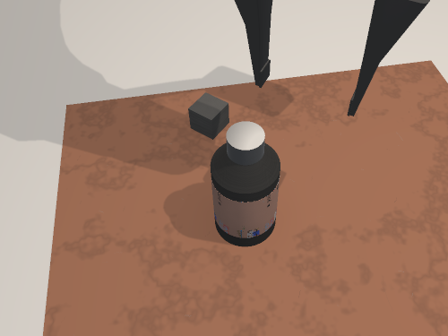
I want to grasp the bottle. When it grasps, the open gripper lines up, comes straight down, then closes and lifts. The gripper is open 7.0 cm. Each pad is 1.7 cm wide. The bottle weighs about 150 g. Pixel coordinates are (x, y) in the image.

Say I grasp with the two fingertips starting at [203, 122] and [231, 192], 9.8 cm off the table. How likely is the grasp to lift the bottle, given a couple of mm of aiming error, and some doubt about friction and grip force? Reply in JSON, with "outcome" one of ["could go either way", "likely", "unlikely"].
{"outcome": "unlikely"}
